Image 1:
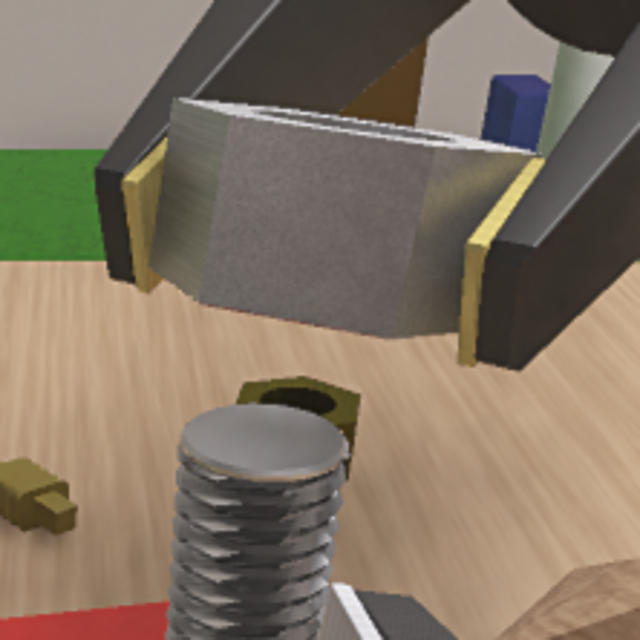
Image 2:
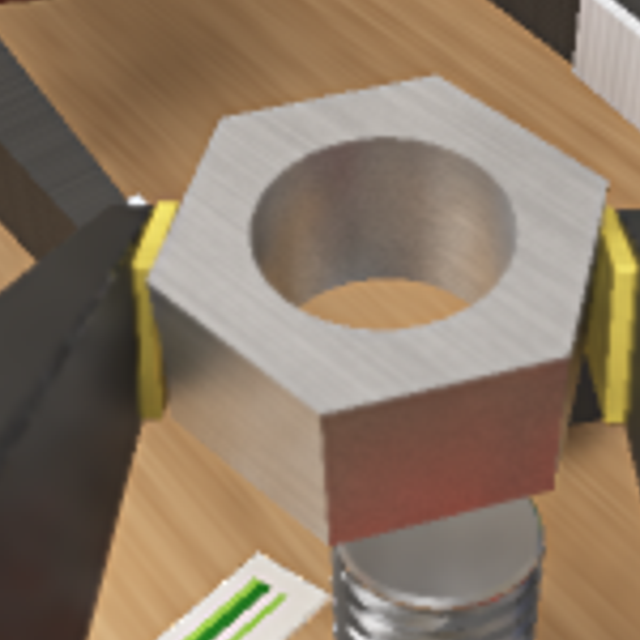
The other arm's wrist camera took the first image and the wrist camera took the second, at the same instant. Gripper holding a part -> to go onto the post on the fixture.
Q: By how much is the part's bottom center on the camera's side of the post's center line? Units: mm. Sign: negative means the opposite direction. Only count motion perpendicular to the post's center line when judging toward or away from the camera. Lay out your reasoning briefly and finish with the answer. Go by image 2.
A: Image 2: bottom at (385, 369), post at (438, 524)
Image 1: bottom at (315, 298), post at (263, 435)
Let g be the gap along the axis, d the offset away from image 2's camera, and s the offset to the right in image 2
s ≈ -5.9 mm
In image 2 it looks 15.5 mm out along the axis: 0.71 g + 0.71 d + 0.02 s = 15.5
In image 1 it looks 17.4 mm out along the axis: 0.91 g - 0.37 d + 0.19 s = 17.4
Solving: g = 20.8 mm, d = 1.2 mm
Answer: -1.2

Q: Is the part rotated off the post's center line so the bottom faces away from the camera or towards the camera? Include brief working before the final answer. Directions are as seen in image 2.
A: Bottom at (385, 369)
20 mm back along its center line: (383, 231)
If it were straight, that would be at (387, 204)
The difference has a component of 23.2 px towards the camera
At about 6.1 px/mm, that's 23.2 / 6.1 = 3.8 mm
Its top leans asin(3.8 / 20) = 11° that way, so its bottom points away from the camera
Answer: Away

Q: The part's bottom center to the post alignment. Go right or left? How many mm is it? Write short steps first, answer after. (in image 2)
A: Bottom at (385, 369), post at (438, 524)
Gap along the axis ≈ 20.8 mm
Pushed straight on, it lands at (384, 515)
Its miss has a component of 54.6 px left
Scale that way ≈ 9.17 px/mm
Offset = 54.6 / 9.17 = 6.0 mm
Answer: Right, 6.0 mm

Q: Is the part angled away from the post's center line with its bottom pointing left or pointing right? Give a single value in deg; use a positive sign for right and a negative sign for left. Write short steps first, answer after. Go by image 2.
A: Bottom at (385, 369)
20 mm back along its center line: (383, 231)
If it were straight, that would be at (387, 204)
The difference has a component of 2.7 px left
At about 10.77 px/mm, that's 2.7 / 10.77 = 0.3 mm
Its top leans asin(0.3 / 20) = 1° that way, so its bottom points right
Answer: +1
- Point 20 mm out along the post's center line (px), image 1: (278, 292)
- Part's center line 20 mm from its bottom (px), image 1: (351, 129)
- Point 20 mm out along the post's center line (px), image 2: (444, 384)
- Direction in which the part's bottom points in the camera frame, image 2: [-0.02, 0.63, 0.78]
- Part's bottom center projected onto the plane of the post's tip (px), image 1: (297, 449)
